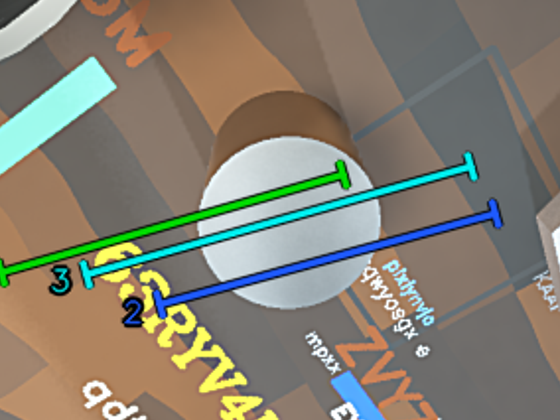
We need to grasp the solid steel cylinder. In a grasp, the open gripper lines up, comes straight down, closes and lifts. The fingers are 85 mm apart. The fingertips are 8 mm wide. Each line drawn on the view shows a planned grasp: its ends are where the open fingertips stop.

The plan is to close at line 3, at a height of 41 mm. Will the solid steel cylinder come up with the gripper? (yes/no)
yes
